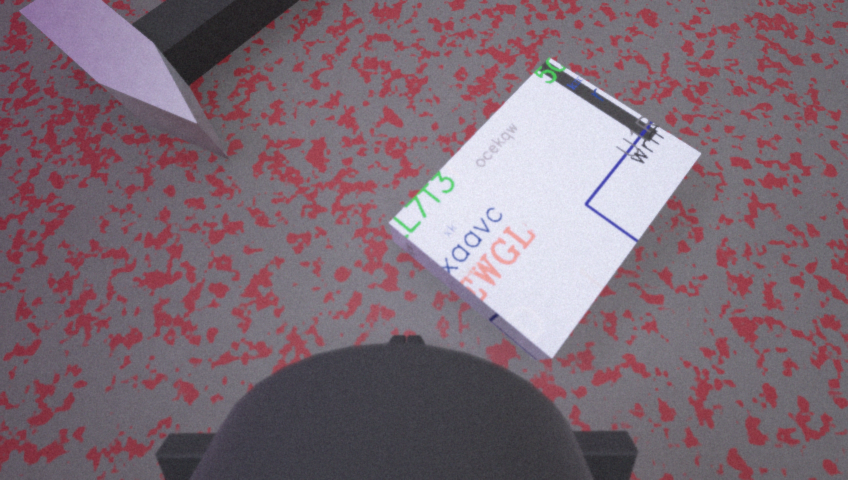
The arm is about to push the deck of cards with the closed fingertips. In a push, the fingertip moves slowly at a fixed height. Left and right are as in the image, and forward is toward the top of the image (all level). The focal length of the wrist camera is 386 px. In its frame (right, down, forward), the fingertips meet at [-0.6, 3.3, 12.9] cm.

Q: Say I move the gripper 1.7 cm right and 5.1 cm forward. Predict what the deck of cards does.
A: It slides, and turns clockwise by about 20° (seen from above).

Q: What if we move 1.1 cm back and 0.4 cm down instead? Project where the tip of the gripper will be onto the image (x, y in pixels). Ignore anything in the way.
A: [406, 375]

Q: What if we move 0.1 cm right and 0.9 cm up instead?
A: [408, 336]

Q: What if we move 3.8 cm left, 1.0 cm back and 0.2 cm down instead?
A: [290, 372]
